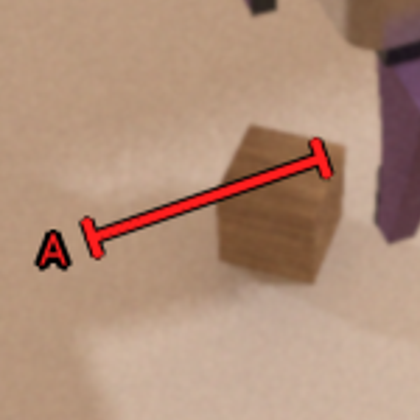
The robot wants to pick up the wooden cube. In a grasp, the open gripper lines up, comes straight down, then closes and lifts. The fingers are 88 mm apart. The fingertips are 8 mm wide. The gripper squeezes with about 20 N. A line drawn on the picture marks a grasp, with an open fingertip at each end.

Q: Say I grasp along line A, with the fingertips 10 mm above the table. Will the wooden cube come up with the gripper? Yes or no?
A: No
